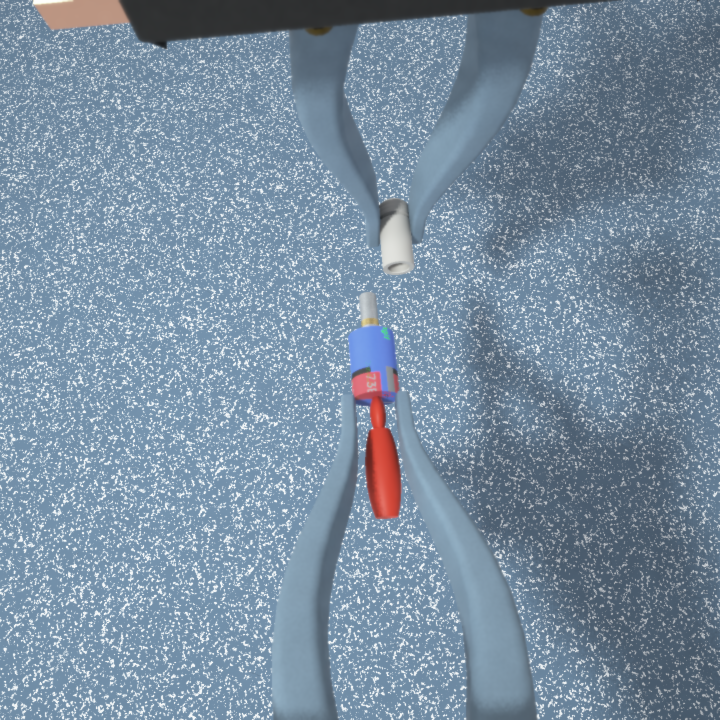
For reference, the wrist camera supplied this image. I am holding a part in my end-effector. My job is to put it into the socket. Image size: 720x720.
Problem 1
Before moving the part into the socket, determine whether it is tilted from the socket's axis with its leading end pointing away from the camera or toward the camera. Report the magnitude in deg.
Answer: away, 7°
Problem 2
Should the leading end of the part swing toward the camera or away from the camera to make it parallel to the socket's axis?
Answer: toward
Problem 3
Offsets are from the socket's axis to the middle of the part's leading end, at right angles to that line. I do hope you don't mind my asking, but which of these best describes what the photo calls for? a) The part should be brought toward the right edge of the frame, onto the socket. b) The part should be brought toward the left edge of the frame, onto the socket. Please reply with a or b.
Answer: a
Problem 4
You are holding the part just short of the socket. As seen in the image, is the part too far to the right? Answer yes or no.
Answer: No
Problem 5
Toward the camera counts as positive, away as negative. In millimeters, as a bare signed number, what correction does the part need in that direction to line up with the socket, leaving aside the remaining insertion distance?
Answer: 14.9
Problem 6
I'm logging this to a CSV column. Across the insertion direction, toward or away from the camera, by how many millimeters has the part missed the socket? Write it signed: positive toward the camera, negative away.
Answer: -14.9
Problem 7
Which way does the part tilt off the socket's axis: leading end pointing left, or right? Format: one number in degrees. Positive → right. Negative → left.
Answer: -1
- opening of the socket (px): (398, 268)
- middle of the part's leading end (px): (367, 296)
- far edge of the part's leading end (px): (368, 300)
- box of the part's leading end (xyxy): [359, 291, 375, 300]
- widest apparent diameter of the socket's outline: 21 px
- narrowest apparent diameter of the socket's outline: 9 px
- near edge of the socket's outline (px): (398, 263)
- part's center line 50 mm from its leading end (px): (379, 432)
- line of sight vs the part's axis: 60°
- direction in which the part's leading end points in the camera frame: [-0.06, -0.92, 0.40]
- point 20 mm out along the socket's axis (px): (404, 325)
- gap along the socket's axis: 2.6 mm
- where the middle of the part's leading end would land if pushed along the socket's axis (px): (367, 289)
